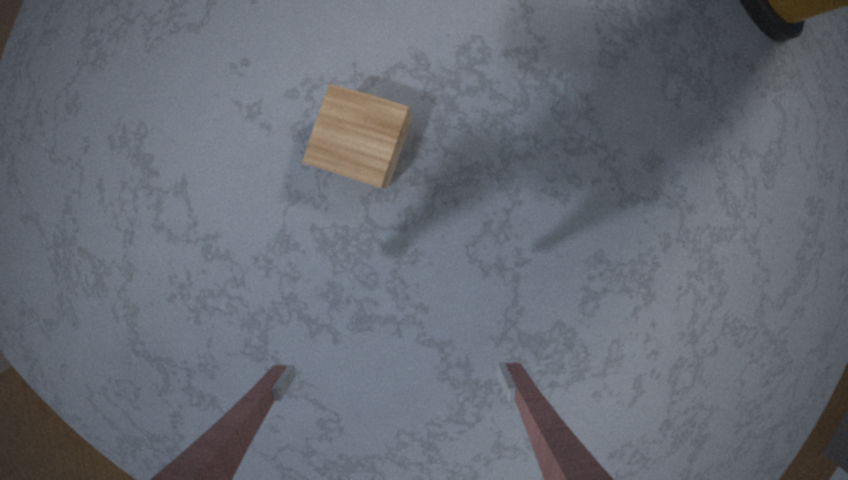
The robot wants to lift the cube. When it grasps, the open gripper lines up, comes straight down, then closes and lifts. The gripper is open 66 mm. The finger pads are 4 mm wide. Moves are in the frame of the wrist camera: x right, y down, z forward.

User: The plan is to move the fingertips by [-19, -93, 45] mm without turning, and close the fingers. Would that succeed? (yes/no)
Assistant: yes
